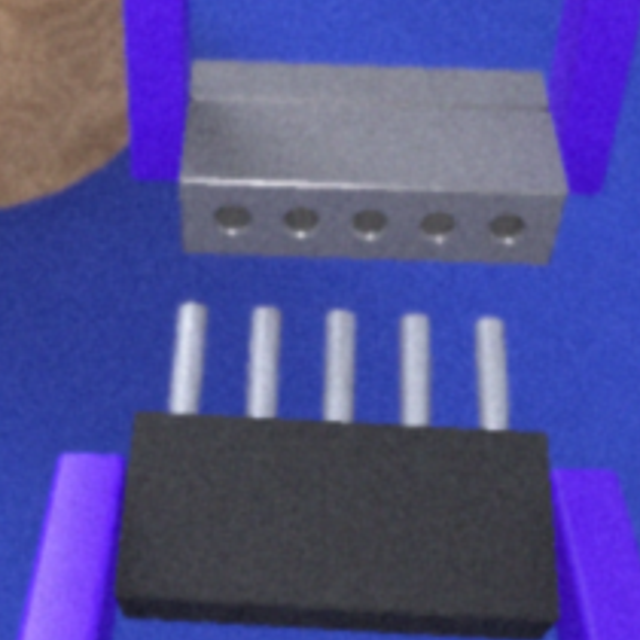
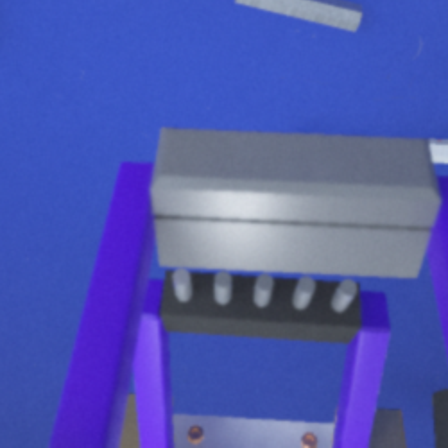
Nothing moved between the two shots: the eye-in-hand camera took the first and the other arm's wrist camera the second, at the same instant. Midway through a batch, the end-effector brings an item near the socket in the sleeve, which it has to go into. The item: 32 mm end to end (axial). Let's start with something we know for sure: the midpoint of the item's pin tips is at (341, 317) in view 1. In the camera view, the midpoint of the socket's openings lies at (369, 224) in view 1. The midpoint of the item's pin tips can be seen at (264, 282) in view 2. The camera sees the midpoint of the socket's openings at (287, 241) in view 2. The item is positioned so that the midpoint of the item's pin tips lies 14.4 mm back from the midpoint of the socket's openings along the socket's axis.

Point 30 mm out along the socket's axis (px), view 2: (279, 323)
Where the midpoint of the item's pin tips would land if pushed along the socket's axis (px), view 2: (267, 240)
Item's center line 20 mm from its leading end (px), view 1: (336, 498)
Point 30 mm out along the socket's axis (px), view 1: (380, 436)

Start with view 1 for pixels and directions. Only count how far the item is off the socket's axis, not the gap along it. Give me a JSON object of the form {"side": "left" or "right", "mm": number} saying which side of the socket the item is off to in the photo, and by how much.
{"side": "left", "mm": 3.6}

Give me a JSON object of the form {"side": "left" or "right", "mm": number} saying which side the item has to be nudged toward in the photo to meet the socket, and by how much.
{"side": "right", "mm": 3.6}
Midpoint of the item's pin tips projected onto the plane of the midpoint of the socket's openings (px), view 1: (339, 224)

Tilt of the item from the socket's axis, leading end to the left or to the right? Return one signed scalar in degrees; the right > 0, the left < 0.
2.7

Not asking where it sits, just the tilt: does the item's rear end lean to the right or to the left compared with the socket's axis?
Left

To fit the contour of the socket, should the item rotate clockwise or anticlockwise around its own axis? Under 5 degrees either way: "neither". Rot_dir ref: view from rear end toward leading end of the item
neither
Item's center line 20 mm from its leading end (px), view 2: (260, 305)

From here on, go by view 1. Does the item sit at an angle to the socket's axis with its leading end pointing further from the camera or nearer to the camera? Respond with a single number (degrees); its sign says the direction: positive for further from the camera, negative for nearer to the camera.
-15.4
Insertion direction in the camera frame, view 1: [0.03, -0.68, 0.74]
